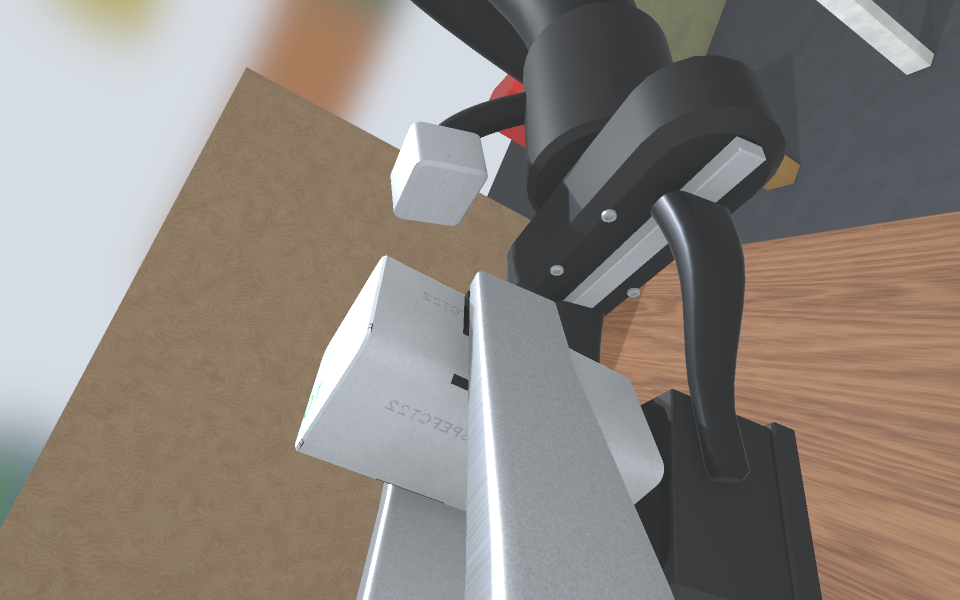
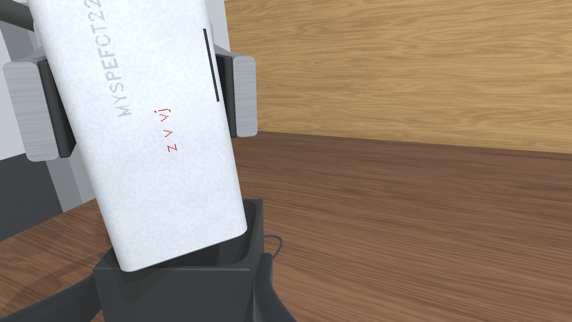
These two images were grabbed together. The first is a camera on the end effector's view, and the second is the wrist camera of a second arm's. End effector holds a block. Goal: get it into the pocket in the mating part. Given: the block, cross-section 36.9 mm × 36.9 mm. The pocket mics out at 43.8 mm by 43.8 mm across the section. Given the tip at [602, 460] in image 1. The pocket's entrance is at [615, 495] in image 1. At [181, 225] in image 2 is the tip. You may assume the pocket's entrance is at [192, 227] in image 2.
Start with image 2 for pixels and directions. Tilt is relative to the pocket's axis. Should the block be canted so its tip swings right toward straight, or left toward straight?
Left

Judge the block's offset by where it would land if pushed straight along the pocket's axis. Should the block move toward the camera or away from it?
away

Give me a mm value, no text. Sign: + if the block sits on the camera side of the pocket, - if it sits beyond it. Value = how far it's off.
7.0

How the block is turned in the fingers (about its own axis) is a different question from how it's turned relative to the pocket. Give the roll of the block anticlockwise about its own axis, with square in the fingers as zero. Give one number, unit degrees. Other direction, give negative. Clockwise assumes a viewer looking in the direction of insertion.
0

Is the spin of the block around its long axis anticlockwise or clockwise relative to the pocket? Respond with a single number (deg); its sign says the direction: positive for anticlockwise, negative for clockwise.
+24

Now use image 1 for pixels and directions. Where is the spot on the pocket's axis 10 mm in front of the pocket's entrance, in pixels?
[583, 484]

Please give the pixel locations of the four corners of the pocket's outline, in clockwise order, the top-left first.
[578, 440], [667, 394], [671, 576], [566, 589]

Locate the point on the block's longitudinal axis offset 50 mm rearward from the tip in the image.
[445, 392]

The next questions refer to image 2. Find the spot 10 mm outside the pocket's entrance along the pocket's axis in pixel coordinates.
[189, 202]

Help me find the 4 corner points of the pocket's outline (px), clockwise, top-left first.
[154, 199], [258, 199], [245, 266], [99, 265]

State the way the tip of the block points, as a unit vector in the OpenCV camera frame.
[0.12, 0.93, 0.35]

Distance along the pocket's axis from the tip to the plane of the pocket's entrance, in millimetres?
5.3 mm

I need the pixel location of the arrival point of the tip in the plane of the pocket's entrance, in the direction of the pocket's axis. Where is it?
[183, 239]

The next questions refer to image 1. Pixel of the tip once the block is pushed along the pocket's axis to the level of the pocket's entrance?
[618, 466]
